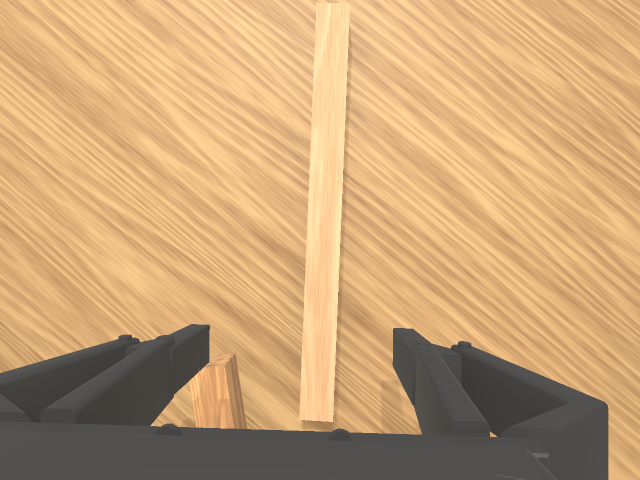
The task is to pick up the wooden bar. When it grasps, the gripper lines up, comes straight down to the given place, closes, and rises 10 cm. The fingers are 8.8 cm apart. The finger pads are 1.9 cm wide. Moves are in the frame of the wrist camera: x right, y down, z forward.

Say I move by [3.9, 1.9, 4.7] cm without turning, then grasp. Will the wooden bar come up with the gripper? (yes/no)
yes

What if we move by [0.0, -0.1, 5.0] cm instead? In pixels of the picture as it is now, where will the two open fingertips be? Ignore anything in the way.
[235, 318] and [375, 320]

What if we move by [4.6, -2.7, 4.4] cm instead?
[307, 278] and [453, 280]
